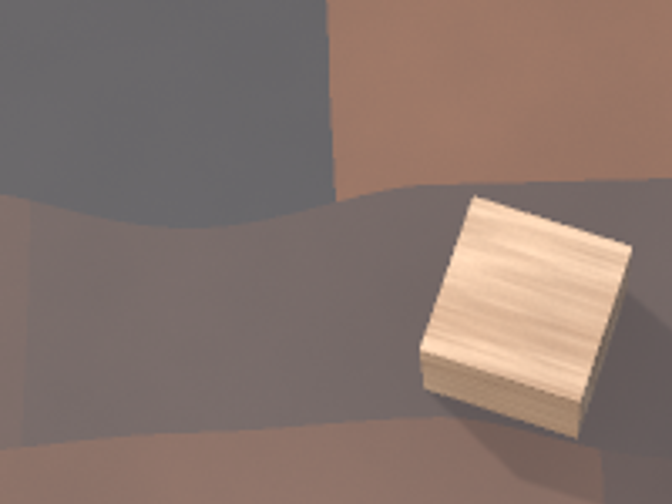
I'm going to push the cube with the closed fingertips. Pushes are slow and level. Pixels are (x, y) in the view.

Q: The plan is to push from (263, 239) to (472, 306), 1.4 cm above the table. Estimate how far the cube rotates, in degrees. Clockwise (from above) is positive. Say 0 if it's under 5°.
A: 0

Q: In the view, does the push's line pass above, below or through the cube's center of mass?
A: Through it

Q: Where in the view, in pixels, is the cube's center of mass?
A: (526, 319)

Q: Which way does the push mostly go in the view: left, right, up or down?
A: right
